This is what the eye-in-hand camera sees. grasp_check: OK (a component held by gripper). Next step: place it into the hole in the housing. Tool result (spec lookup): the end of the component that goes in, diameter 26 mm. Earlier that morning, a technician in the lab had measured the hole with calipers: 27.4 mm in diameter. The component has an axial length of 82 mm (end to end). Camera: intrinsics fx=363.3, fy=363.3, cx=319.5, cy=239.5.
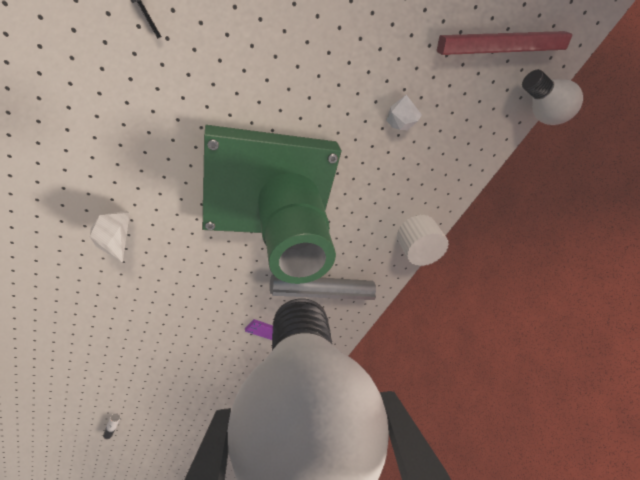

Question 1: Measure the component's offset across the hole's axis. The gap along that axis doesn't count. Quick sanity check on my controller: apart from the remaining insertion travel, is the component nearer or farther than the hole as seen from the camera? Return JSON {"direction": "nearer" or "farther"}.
{"direction": "nearer"}

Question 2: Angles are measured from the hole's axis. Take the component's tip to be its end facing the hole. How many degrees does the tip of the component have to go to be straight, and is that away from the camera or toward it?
17°, toward the camera

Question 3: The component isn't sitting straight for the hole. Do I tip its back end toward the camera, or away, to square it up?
Away

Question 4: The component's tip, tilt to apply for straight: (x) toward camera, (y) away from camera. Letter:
x

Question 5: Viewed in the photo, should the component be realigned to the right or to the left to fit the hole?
Right

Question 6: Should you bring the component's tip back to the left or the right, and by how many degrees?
The left, 3°

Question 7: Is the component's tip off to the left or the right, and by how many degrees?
The right, 3°

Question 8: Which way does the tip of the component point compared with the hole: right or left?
Right
